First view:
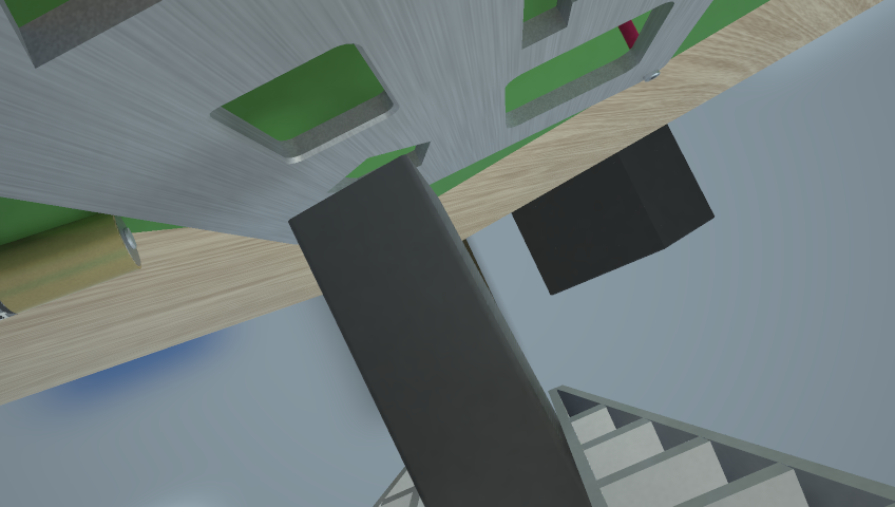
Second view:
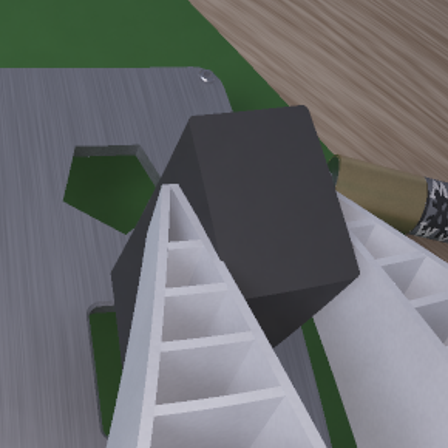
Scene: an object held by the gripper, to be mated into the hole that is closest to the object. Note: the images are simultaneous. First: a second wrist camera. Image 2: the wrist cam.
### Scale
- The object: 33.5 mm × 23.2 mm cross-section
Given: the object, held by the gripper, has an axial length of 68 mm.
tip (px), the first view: [373, 208]
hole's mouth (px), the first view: [316, 114]
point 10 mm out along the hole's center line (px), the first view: [337, 159]
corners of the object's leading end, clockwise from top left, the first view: [285, 221], [405, 152], [439, 199], [350, 249]
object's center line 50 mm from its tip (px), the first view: [497, 447]
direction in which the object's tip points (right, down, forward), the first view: [-0.46, -0.86, 0.19]
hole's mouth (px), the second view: [148, 365]
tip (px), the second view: [166, 328]
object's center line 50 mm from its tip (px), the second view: [238, 242]
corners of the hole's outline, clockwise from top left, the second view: [88, 305], [185, 297], [210, 425], [105, 439]
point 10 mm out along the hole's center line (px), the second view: [161, 351]
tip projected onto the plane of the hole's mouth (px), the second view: [139, 362]
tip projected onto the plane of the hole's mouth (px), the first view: [328, 110]
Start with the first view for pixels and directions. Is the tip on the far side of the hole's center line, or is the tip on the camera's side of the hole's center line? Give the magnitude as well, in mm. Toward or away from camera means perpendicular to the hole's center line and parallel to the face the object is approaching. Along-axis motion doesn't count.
far side, 0.8 mm
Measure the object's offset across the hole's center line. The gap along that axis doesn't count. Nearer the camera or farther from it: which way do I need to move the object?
Nearer the camera.
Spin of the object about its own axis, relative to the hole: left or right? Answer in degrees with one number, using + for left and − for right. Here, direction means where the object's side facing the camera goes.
0
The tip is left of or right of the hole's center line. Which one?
right
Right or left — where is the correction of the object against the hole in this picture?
Left
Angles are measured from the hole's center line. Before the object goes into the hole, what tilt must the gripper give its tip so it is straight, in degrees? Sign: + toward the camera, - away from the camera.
+6°
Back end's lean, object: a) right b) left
a
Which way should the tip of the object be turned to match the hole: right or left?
Right
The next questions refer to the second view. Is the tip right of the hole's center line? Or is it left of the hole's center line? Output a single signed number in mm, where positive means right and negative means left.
-2.3
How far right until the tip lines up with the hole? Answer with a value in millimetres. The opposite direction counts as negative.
2.3
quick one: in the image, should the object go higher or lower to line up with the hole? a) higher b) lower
b
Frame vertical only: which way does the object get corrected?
Toward the bottom
